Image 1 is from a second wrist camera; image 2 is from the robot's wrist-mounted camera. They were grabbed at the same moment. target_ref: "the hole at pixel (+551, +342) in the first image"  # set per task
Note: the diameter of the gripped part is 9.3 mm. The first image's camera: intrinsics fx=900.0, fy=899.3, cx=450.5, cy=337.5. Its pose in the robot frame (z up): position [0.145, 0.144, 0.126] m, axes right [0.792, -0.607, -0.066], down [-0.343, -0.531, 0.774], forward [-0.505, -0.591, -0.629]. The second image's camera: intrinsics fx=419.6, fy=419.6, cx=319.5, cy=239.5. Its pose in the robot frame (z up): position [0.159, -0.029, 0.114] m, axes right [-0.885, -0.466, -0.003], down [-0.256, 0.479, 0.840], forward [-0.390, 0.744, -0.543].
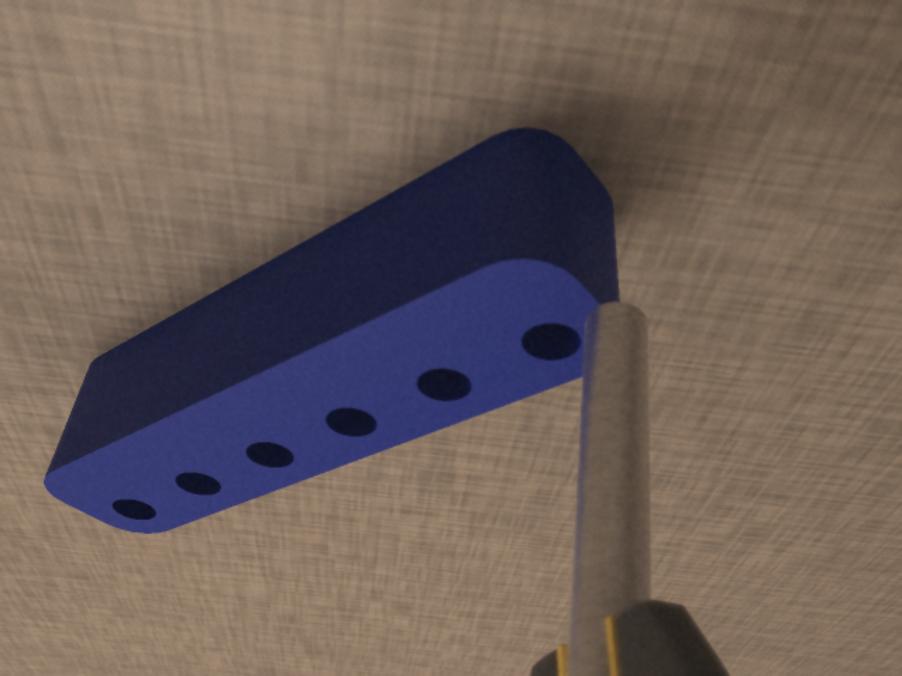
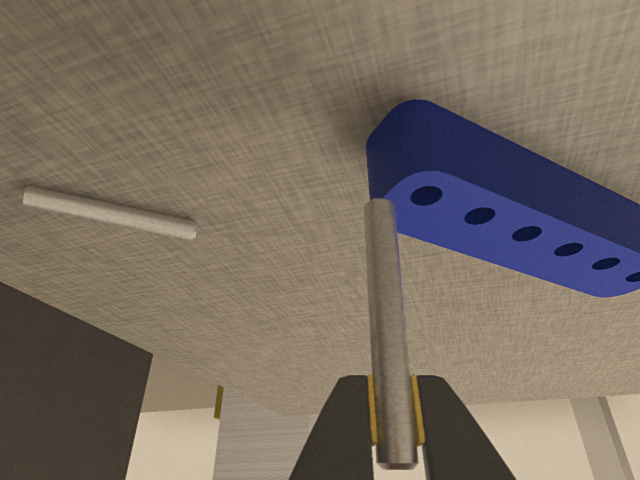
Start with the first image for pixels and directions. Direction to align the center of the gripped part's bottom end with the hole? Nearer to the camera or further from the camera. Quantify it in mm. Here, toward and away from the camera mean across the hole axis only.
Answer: 11.6 mm further

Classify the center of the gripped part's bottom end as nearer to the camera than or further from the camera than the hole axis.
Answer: nearer

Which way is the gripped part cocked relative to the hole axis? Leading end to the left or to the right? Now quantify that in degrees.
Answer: 3.7° right

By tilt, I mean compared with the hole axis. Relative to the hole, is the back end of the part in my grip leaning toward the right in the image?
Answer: No

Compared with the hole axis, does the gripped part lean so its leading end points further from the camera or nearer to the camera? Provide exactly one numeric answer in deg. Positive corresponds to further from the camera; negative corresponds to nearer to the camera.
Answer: 2.6

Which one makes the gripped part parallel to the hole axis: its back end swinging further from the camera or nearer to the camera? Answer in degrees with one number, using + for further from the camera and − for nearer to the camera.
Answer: 2.6

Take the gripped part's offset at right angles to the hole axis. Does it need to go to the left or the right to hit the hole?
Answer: left

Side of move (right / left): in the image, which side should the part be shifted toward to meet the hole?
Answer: Left
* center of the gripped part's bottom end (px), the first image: x=616, y=317
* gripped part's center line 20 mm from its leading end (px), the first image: x=614, y=425
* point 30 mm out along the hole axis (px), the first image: x=552, y=503
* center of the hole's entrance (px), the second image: x=426, y=196
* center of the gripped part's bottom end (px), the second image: x=378, y=204
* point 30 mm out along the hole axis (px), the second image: x=441, y=282
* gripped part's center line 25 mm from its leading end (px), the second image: x=384, y=281
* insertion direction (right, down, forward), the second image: [0.00, -0.84, 0.54]
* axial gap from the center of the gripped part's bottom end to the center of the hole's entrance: 5.1 mm
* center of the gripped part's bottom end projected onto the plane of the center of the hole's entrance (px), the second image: x=377, y=190
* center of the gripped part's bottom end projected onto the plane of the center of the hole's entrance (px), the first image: x=615, y=292

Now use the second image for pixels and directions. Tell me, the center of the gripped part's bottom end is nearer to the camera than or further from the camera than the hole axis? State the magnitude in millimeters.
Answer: 6.2 mm nearer

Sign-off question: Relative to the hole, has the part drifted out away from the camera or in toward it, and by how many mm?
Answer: In toward the camera, 6.2 mm

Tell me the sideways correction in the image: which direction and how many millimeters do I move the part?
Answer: Right, 14.3 mm

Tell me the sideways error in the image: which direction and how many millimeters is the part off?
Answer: Left, 14.3 mm
